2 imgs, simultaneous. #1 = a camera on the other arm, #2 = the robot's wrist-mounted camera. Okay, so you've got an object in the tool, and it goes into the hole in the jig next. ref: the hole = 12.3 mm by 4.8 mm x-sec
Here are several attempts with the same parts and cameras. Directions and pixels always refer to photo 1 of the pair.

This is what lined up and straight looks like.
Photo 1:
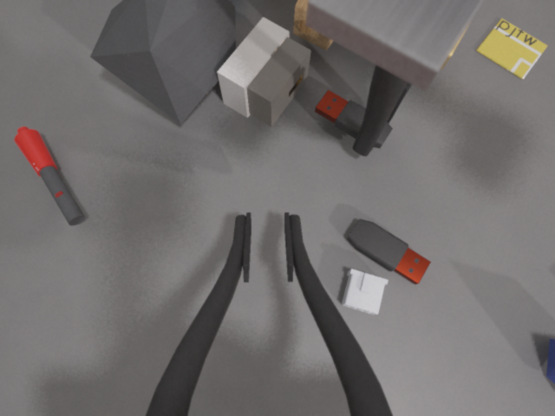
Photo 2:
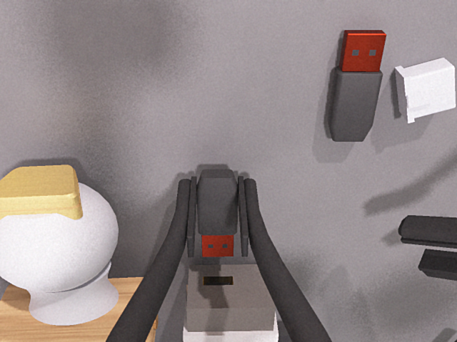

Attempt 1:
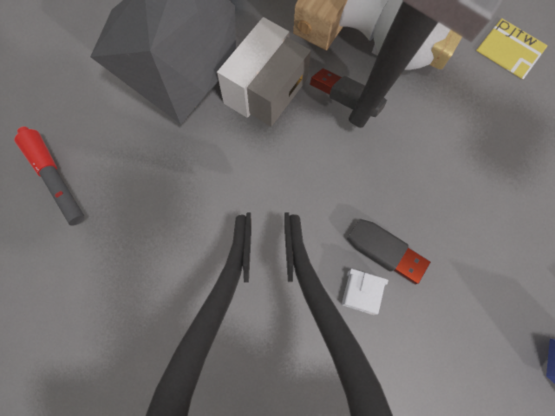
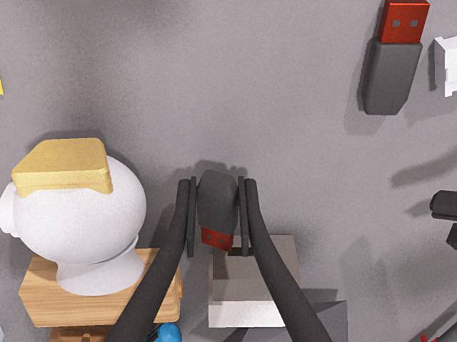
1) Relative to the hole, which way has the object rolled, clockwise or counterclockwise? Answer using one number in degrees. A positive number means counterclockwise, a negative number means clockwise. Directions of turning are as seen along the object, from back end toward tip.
-23
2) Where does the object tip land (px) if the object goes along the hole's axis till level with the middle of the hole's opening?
x=306, y=70

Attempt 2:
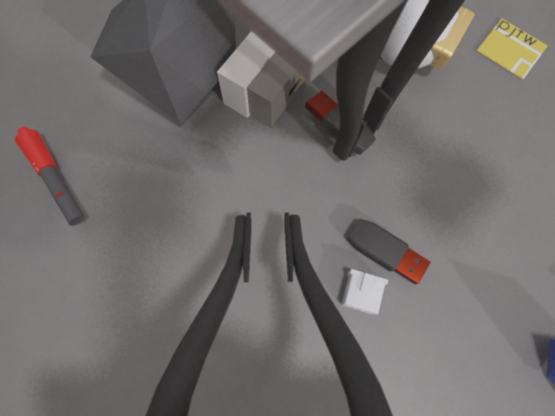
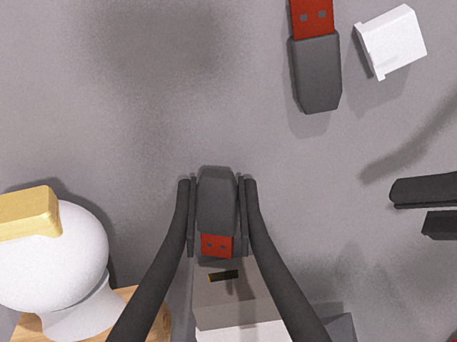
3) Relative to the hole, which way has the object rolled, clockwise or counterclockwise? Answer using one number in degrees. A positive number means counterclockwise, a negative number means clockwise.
-14
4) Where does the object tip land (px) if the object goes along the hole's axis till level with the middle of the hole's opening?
x=295, y=88

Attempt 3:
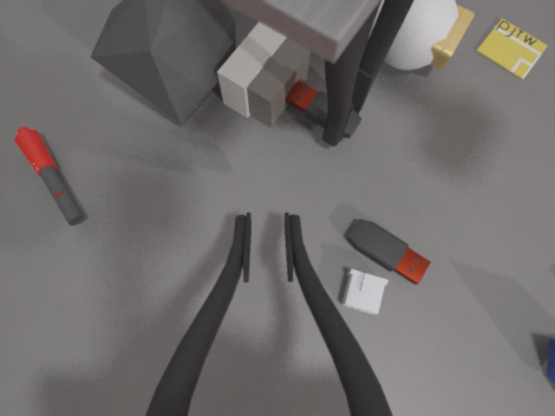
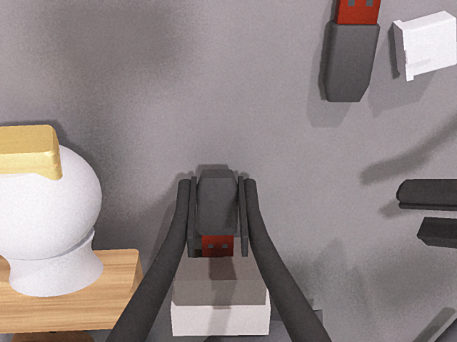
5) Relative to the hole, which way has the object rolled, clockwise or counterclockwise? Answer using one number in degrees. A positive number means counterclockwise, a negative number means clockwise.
0
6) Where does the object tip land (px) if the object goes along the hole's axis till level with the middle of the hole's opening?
x=291, y=91

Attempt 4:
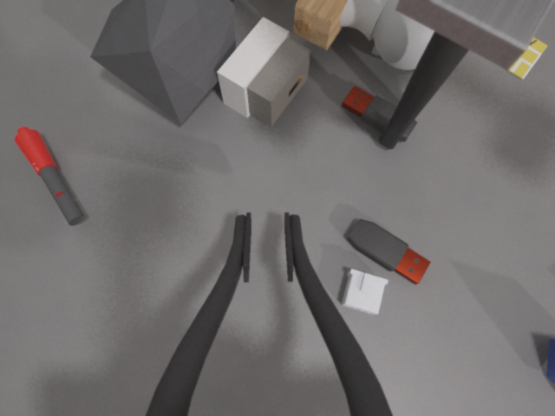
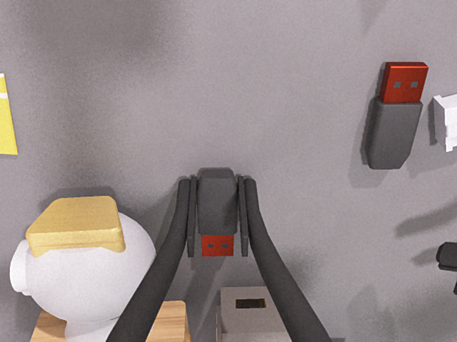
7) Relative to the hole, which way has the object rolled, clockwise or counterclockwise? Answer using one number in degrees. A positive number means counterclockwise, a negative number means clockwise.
-1
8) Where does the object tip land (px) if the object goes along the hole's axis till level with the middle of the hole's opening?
x=308, y=73

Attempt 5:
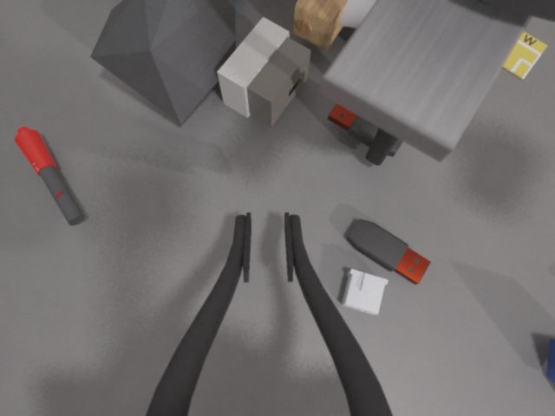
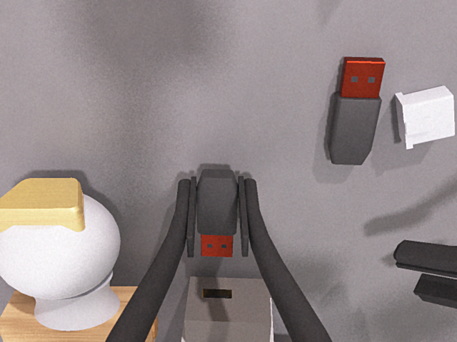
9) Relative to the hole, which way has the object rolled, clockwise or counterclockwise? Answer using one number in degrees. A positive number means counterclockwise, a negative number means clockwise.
0
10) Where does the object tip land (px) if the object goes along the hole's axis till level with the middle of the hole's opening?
x=295, y=85
